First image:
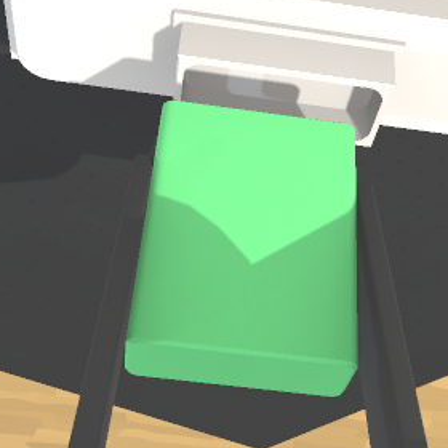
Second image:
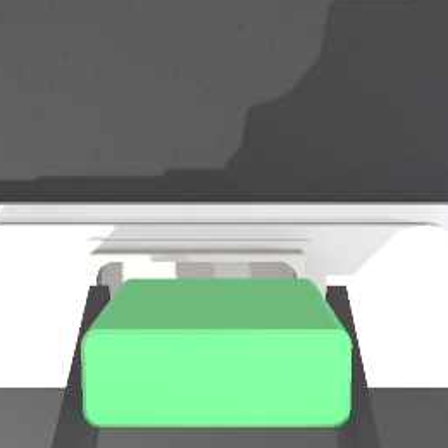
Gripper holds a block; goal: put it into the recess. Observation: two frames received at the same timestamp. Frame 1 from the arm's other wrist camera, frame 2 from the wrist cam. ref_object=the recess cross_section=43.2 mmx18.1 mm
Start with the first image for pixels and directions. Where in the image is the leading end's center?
(256, 133)
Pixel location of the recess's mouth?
(279, 104)
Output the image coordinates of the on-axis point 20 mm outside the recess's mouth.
(275, 177)
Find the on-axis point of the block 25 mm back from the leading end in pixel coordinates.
(249, 231)
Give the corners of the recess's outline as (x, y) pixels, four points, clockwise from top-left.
(184, 62), (386, 90), (366, 143), (178, 117)
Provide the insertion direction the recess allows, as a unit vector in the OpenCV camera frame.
[0.06, -0.82, 0.57]
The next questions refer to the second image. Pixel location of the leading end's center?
(218, 314)
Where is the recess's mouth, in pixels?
(196, 303)
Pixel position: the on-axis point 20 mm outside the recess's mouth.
(193, 320)
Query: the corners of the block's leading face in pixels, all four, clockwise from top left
(123, 281), (313, 281), (312, 347), (124, 347)
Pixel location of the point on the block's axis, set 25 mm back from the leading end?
(217, 339)
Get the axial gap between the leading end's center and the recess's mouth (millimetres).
9.5
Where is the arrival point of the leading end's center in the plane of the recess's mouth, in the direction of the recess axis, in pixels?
(218, 306)
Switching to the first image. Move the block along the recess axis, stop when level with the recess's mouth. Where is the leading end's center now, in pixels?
(258, 99)
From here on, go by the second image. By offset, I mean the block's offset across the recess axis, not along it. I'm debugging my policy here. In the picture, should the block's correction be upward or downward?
Upward
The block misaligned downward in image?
Yes
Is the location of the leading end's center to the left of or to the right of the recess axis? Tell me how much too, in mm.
4.7 mm right
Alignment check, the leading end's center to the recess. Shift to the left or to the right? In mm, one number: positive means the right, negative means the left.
-4.7
